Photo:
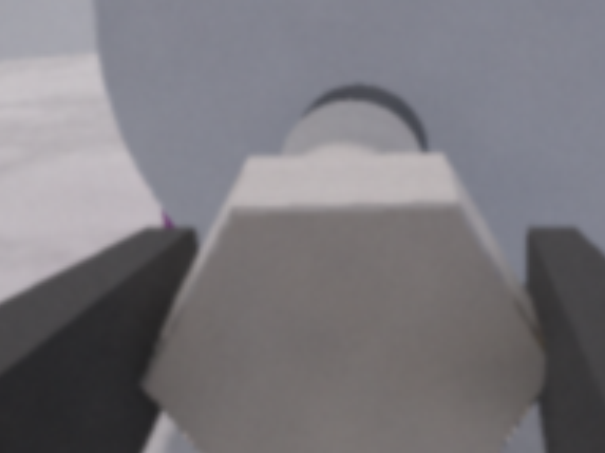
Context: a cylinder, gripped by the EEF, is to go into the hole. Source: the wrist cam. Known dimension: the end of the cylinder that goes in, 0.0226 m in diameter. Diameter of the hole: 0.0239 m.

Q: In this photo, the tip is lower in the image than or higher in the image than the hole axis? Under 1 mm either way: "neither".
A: higher

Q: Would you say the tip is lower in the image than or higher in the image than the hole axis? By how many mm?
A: higher, 1.7 mm

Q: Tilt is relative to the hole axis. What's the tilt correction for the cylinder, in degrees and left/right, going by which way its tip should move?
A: 4° right

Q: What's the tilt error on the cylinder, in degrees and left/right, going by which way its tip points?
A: 4° left

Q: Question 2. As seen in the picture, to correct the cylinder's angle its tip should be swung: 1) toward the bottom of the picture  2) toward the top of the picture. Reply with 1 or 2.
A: 1

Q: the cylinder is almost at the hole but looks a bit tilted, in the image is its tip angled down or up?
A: its tip is angled up.

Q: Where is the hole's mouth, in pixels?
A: (361, 152)

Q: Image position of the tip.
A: (352, 168)

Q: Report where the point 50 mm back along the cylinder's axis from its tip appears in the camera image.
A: (352, 296)

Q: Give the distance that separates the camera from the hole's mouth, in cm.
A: 17.4 cm

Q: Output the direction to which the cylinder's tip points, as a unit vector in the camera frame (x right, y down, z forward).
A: [-0.09, -0.41, 0.91]

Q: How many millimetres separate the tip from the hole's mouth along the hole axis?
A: Can't tell exactly from nearly end-on: probably 5 to 24 mm. A look from the side would settle it.

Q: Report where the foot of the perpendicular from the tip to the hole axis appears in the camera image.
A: (354, 178)

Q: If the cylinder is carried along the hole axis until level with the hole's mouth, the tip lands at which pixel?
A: (358, 143)

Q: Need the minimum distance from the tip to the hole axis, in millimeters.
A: 1.7 mm
